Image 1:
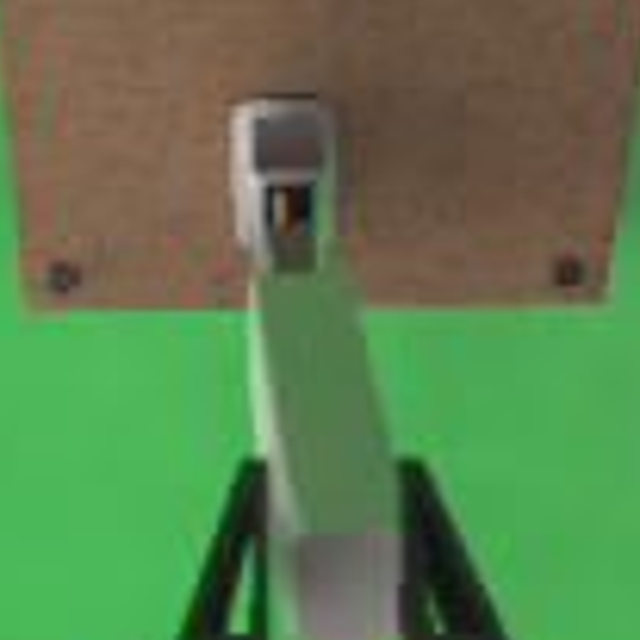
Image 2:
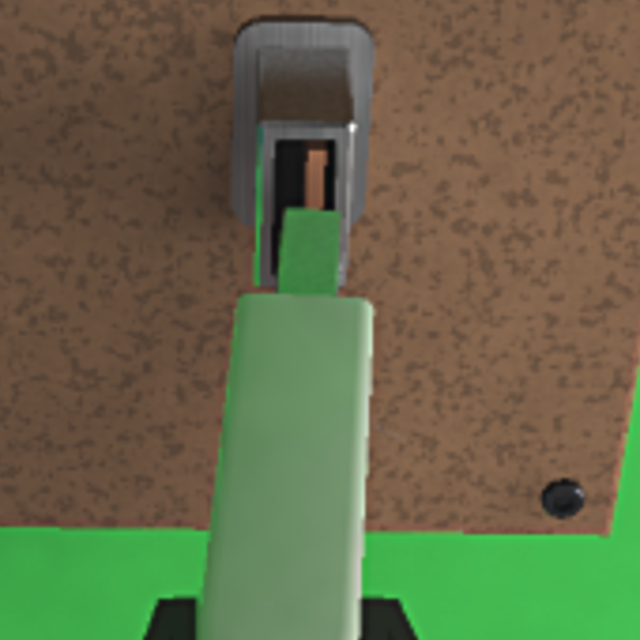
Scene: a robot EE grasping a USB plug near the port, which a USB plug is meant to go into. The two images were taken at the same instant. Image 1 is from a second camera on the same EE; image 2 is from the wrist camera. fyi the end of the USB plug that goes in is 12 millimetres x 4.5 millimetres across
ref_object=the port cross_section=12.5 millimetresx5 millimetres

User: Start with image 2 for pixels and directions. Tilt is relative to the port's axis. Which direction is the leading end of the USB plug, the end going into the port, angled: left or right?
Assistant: right

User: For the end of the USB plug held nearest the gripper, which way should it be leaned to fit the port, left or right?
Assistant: right

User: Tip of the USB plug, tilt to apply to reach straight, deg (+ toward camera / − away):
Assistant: -2.8°

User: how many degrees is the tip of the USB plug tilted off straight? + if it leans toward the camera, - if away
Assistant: +2.8°
